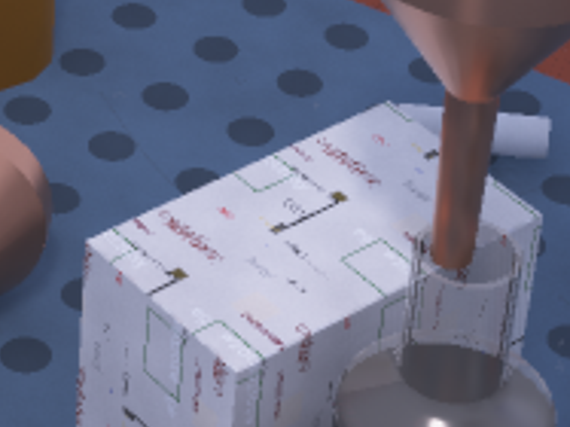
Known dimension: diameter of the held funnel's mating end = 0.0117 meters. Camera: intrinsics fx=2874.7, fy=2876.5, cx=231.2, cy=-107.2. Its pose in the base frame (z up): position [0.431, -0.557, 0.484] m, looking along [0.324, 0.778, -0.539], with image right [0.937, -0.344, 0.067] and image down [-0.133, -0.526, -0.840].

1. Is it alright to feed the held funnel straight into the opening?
No. Move the held funnel 3 mm to the right. Then slide it straight in.
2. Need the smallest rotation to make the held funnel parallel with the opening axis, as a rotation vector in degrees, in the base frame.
[0, 0, 0]
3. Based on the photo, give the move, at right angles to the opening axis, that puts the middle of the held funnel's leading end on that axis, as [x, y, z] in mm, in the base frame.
[4.4, 0.8, 0.0]
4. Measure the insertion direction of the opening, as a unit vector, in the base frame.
[0.00, 0.00, -1.00]
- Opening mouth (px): [468, 252]
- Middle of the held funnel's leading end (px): [451, 255]
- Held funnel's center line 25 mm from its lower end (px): [463, 164]
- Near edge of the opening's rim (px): [463, 283]
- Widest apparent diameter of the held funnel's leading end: 43 px
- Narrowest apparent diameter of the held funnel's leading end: 27 px
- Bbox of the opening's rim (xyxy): [420, 221, 516, 283]
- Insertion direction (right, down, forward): [-0.07, 0.84, 0.54]
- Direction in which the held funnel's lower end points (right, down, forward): [-0.06, 0.84, 0.54]
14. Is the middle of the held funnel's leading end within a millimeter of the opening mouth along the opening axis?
Yes
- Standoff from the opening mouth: 1 mm
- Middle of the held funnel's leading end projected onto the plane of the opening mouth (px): [451, 258]
